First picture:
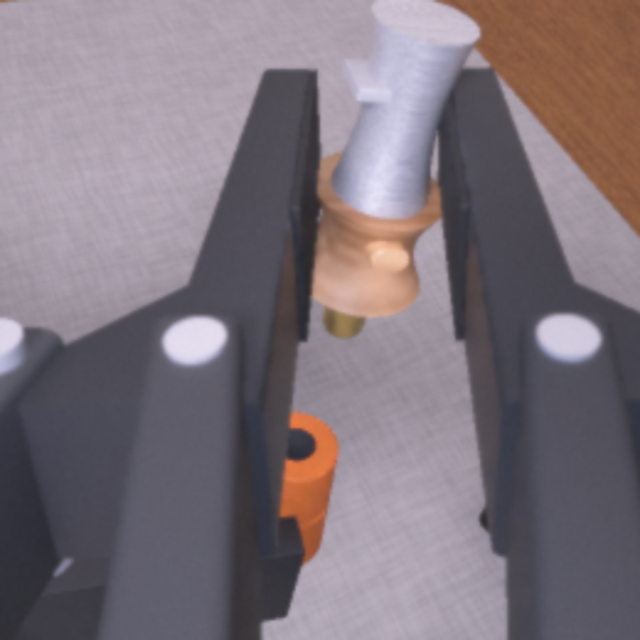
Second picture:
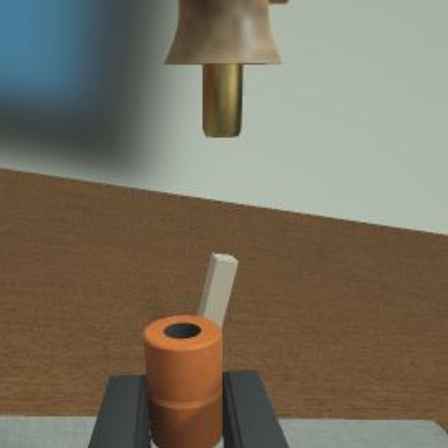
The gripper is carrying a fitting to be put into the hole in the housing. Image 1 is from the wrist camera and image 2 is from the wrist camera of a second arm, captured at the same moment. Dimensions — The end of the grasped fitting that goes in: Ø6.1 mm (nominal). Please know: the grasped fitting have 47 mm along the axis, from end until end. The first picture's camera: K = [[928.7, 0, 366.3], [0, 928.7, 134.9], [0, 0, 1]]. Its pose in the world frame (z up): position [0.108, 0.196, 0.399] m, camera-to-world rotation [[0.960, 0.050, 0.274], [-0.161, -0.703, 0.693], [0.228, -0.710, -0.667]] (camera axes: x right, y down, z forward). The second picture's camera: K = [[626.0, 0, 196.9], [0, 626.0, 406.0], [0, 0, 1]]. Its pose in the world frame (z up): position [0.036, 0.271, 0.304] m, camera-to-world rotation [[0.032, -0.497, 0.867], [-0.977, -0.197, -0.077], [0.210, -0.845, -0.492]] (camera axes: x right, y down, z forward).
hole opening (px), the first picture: [295, 444]
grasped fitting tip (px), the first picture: [341, 326]
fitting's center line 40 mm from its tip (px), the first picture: [410, 76]
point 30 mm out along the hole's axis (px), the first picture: [317, 303]
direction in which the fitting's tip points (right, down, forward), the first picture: [-0.22, 0.84, 0.49]
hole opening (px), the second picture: [182, 330]
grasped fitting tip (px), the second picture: [222, 136]
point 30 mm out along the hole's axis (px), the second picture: [174, 154]
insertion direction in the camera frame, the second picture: [0.03, 0.85, 0.53]
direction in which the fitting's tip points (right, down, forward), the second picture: [0.01, 0.88, 0.47]
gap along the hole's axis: 32.2 mm
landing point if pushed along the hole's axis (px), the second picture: [223, 325]
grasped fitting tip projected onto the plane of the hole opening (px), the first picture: [314, 480]
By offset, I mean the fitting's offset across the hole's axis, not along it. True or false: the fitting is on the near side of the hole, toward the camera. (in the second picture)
False
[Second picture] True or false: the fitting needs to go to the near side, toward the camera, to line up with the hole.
True
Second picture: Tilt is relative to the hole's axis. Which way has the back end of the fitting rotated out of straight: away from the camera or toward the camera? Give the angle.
Away from the camera, 4°
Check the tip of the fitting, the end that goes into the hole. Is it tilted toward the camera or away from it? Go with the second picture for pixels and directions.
Toward the camera
